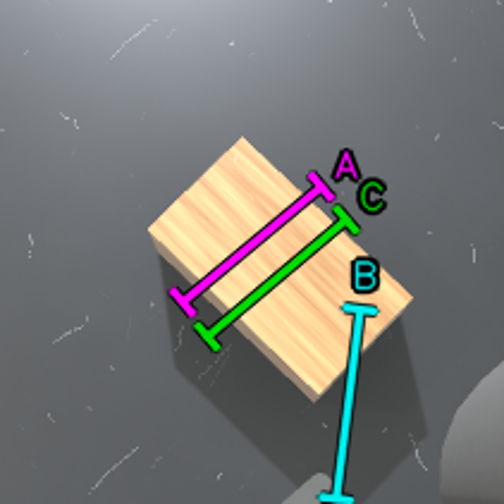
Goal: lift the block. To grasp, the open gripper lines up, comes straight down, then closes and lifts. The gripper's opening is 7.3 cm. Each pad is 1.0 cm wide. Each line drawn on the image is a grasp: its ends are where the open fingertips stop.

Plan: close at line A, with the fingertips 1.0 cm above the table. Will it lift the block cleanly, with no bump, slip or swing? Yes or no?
Yes
